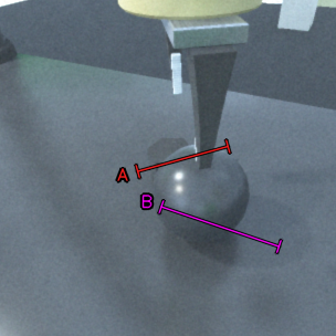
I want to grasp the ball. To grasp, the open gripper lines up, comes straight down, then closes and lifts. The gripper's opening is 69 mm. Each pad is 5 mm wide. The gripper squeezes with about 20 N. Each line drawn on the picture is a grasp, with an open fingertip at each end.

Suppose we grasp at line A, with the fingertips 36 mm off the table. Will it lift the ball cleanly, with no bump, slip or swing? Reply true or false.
false
